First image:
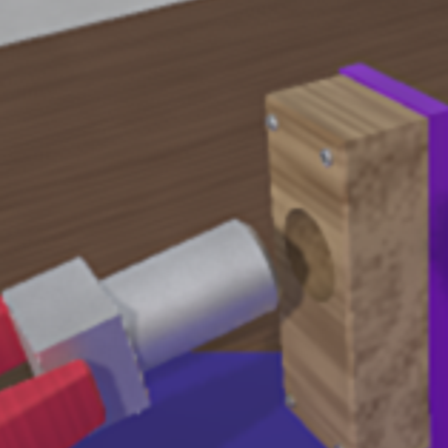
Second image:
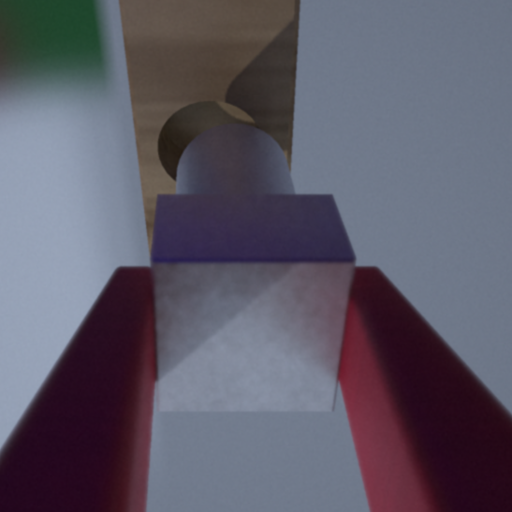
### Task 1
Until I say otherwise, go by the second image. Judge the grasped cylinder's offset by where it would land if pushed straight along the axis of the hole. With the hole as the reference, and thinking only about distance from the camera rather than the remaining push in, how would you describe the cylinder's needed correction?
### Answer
Further from the camera
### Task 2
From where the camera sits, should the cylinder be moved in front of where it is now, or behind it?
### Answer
behind
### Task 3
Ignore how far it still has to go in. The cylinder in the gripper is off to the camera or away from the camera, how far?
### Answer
To the camera, 0.7 mm.
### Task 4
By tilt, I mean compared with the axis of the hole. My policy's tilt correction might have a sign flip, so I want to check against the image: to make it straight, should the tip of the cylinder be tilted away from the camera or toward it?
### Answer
The tip should be tilted toward the camera.
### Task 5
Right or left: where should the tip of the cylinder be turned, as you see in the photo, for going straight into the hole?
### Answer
right
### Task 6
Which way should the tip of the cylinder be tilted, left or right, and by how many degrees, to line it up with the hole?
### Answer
Right, 2.0 degrees
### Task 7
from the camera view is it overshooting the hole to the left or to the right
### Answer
to the right
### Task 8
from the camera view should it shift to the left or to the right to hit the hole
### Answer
to the left
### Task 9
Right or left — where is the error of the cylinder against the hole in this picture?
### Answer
Right
